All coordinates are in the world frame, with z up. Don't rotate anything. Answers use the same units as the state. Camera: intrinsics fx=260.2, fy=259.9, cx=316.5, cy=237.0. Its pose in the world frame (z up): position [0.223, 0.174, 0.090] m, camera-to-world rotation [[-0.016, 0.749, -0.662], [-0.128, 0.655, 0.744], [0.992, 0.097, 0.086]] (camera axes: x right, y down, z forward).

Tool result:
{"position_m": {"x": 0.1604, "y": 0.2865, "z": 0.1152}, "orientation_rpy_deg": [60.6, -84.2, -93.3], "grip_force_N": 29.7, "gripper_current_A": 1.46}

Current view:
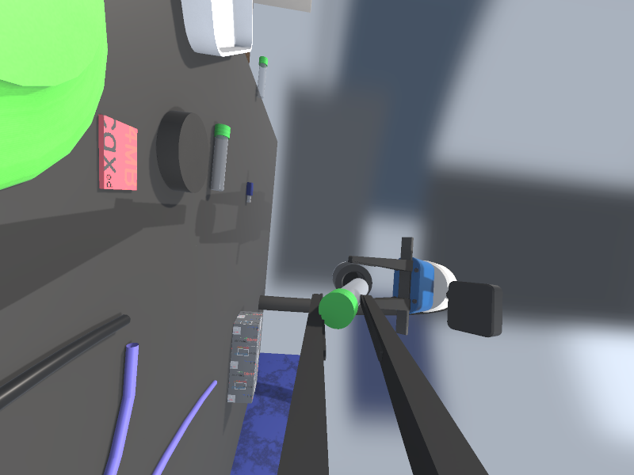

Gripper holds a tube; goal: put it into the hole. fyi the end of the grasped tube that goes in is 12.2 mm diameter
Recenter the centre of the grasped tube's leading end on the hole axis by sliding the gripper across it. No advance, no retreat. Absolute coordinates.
{"x": 0.1607, "y": 0.2868, "z": 0.1156}
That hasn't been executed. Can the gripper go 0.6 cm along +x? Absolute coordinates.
{"x": 0.1664, "y": 0.2865, "z": 0.1152}
